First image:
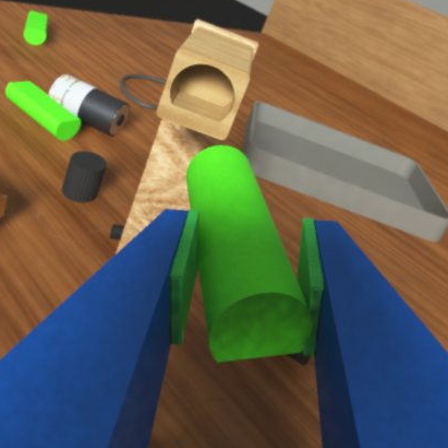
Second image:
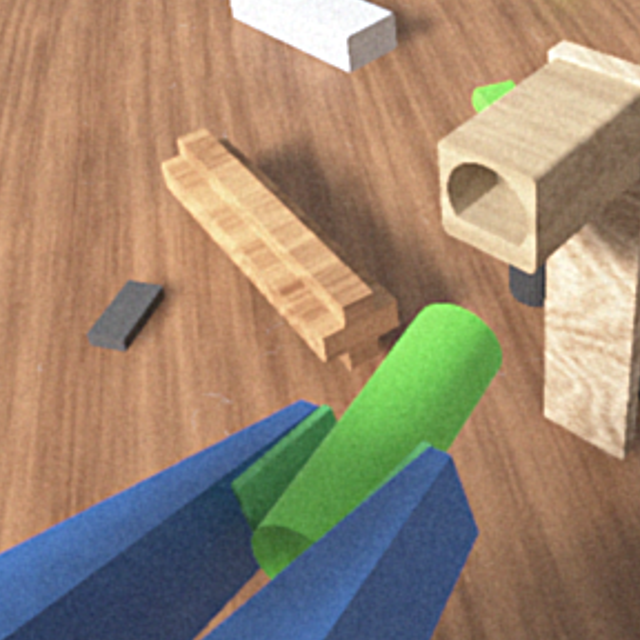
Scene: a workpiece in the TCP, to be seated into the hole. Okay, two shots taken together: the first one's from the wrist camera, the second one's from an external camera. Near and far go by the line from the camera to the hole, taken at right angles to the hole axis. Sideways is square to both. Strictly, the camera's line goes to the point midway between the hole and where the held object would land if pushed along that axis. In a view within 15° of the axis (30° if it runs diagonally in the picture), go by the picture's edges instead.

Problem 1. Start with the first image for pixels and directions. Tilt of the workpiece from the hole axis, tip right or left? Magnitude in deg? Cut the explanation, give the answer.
Left, 13°

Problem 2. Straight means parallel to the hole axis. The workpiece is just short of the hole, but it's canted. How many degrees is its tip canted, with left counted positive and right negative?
+13°

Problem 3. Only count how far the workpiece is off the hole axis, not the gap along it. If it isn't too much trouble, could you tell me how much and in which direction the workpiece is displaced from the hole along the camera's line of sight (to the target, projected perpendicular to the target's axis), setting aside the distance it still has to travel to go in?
12 mm away from the camera

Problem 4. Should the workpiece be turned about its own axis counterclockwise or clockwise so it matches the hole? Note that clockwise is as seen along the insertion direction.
Clockwise

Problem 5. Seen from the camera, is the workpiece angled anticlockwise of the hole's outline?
Yes
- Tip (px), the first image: (219, 175)
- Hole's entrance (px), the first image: (202, 95)
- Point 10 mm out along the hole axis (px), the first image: (197, 106)
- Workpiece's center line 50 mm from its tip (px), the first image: (255, 310)
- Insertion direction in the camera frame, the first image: [0.05, -0.32, 0.94]
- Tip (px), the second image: (458, 343)
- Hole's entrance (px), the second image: (486, 207)
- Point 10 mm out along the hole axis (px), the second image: (455, 231)
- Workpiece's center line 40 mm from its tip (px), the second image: (352, 496)
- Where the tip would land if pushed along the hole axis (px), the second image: (535, 272)
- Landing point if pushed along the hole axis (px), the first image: (226, 139)
